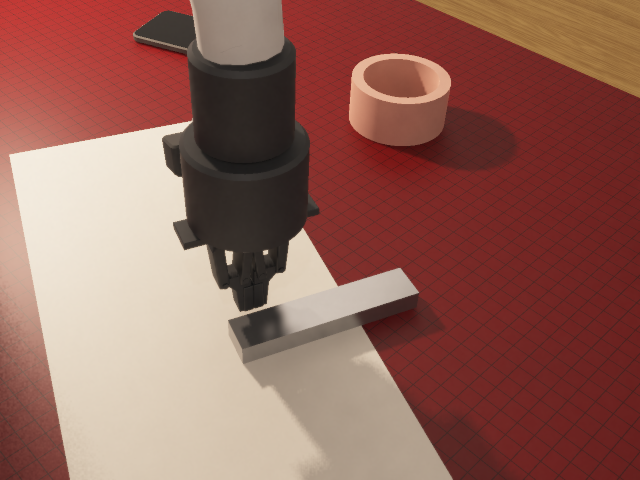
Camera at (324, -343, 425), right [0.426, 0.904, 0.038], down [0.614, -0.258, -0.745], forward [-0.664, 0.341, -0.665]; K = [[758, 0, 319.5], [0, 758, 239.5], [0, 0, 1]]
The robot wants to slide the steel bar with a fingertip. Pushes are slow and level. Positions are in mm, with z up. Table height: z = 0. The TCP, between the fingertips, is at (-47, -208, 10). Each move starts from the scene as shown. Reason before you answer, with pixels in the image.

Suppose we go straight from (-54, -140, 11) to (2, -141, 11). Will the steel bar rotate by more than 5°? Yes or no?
Center of mass: (325, 313)
Path: (328, 270) to (360, 318)
Looking along the push, its line passes 20 mm left of the center of mass.
Pushing on the left turns it clockwise.
Answer: Yes

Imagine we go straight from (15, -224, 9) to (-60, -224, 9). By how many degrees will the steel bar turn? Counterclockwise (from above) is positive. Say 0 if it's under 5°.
Center of mass: (325, 313)
Path: (261, 369) to (224, 296)
Looking along the push, its line passes 63 mm left of the center of mass.
Pushing on the left turns it clockwise.
Answer: -40

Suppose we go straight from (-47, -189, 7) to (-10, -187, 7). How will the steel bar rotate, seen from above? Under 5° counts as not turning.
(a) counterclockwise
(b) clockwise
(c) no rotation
Center of mass: (325, 313)
Path: (274, 296) to (296, 330)
Looking along the push, its line passes 27 mm right of the center of mass.
Pushing on the right turns it counterclockwise.
Answer: a

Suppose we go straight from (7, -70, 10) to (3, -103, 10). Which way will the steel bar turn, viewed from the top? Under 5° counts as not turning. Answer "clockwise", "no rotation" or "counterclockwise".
Center of mass: (325, 313)
Path: (445, 297) to (405, 306)
Looking along the push, its line passes 11 mm left of the center of mass.
The fingertip meets that side 83° from head-on, so it slides along it, and the force ends up near the center of mass.
Answer: no rotation

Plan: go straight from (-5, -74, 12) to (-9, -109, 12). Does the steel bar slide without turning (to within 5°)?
Center of mass: (325, 313)
Path: (433, 286) to (391, 295)
The line of the push goes through the center of mass.
That leaves almost no lever to turn it.
Answer: Yes.
